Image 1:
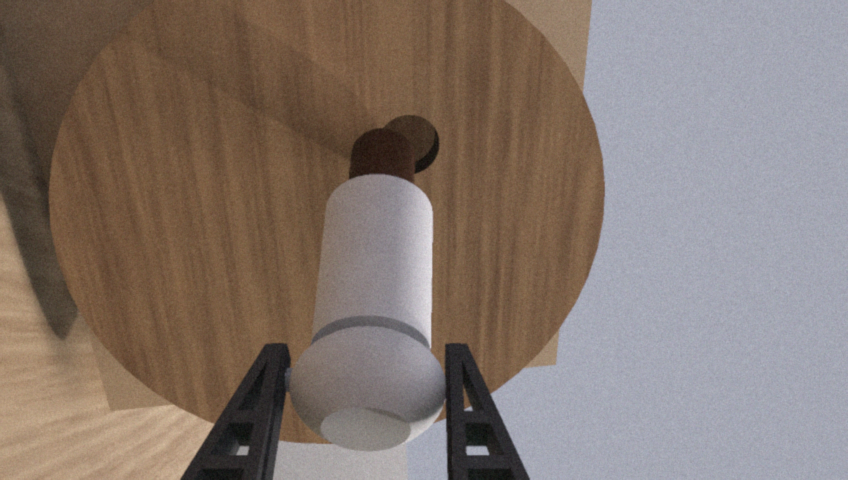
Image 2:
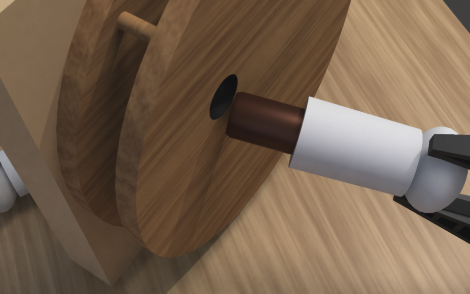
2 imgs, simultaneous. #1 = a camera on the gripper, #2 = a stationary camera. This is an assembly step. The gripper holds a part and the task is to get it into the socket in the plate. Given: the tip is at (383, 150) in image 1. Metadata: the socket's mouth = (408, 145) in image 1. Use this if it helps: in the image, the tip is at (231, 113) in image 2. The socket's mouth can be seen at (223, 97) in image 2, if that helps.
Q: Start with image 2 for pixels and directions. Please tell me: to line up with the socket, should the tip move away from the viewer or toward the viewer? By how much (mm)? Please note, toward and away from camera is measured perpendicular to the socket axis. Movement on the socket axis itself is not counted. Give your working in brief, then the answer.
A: Image 2: tip at (231, 113), socket at (223, 97)
Image 1: tip at (383, 150), socket at (408, 145)
Let g be the gap along the axis, d the offset away from image 2's camera, and s the offset downward in image 2
s ≈ 3.4 mm
In image 2 it looks 4.5 mm out along the axis: 0.93 g + 0.37 d = 4.5
In image 1 it looks -6.2 mm across the axis (right is positive): -0.98 d - 0.21 s = -6.2
Solving: g = 2.6 mm, d = 5.6 mm
=> toward, 5.6 mm
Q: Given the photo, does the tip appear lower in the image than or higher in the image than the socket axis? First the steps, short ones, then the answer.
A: Tip at (231, 113), socket at (223, 97)
Gap along the axis ≈ 2.6 mm
Pushed straight in, it lands at (224, 109)
Its miss has a component of 10.7 px toward the bottom of the picture
Scale that way ≈ 3.14 px/mm
Offset = 10.7 / 3.14 = 3.4 mm
=> lower
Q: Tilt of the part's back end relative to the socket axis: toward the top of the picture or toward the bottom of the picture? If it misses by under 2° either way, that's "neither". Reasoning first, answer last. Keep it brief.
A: Tip at (231, 113)
50 mm back along its center line: (382, 155)
If it were straight, that would be at (371, 186)
The difference has a component of 33.0 px toward the top of the picture
At about 3.26 px/mm, that's 33.0 / 3.26 = 10.1 mm
Its back end leans asin(10.1 / 50) = 12° that way, so its tip points toward the bottom of the picture
=> up
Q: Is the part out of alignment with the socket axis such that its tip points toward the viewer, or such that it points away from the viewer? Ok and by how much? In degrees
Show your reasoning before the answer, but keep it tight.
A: If it were straight, the part would be seen about 69° from end-on
It's seen about 87° from end-on
Its back end leans 87 - 69 = 18° away from the viewer, so its tip points toward the viewer
=> toward, 18°
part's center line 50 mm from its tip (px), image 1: (373, 313)
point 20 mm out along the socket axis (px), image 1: (420, 175)
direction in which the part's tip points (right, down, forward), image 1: [0.00, -0.73, 0.69]
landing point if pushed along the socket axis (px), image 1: (382, 146)
